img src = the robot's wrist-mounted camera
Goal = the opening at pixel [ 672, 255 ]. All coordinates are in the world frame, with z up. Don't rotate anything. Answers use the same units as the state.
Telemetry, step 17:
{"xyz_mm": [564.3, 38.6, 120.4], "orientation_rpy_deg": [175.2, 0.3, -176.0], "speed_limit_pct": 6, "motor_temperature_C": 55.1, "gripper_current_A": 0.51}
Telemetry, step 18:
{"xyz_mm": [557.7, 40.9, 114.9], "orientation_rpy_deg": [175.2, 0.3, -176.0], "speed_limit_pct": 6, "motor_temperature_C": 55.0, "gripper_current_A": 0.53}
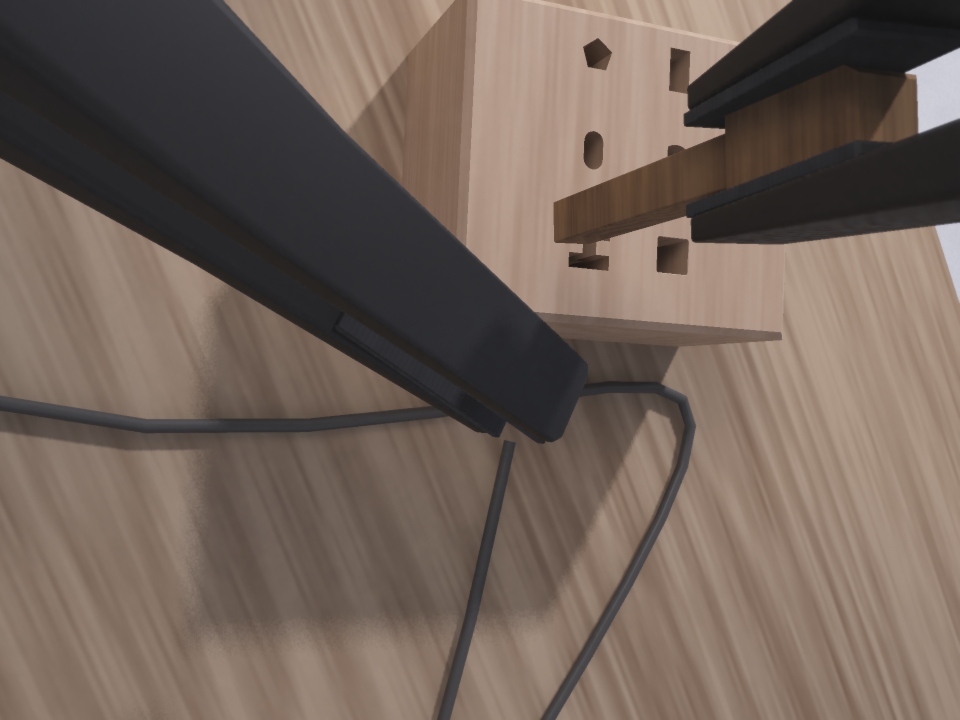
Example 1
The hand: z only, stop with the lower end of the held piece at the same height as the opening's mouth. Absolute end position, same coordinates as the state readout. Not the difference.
[557.7, 40.9, 93.8]
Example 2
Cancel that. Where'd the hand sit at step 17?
[564.3, 38.6, 120.4]
